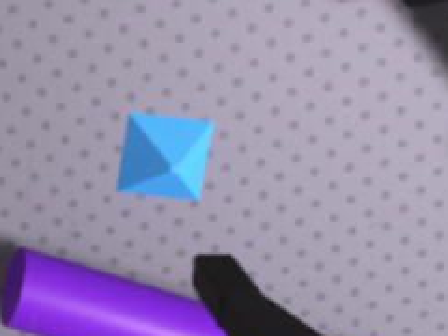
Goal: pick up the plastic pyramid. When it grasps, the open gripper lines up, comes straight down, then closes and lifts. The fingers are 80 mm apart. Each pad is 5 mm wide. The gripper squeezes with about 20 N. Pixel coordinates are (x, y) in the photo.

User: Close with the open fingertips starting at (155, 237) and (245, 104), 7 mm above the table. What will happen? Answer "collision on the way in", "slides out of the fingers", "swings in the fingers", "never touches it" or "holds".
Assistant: slides out of the fingers
